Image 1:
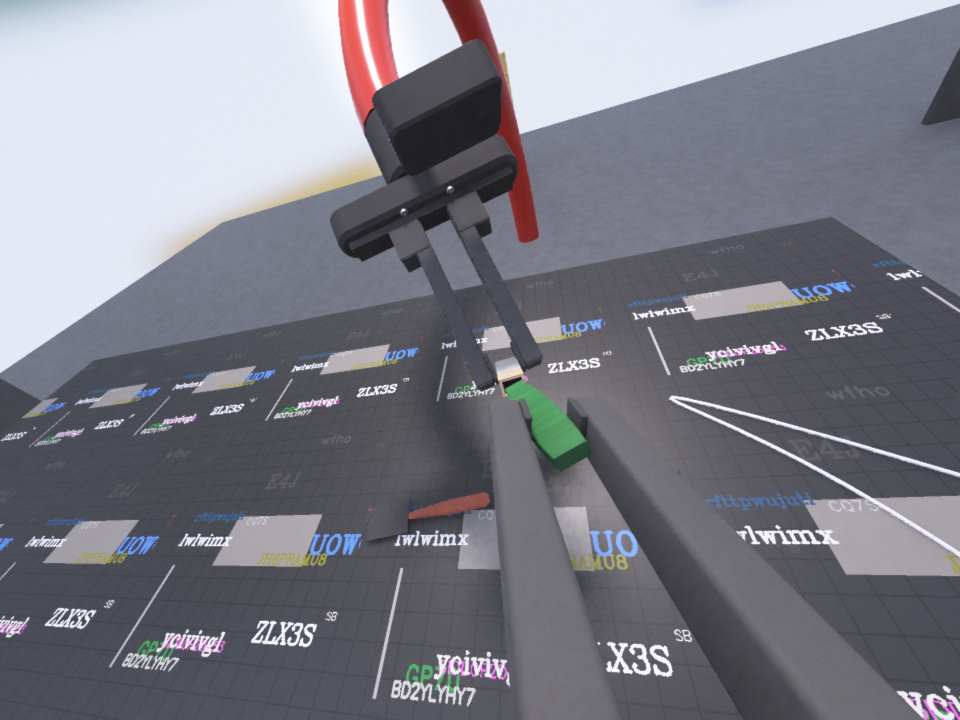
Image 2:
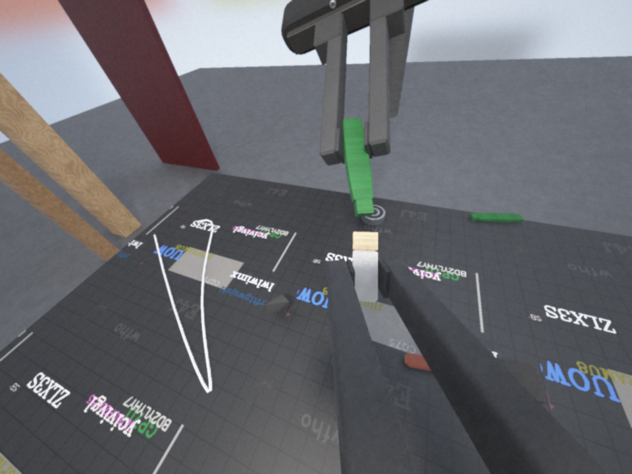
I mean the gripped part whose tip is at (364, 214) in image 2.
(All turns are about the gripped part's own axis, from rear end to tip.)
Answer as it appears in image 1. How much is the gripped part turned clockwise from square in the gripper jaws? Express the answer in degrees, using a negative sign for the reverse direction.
-27
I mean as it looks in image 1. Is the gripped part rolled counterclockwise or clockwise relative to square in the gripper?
counterclockwise
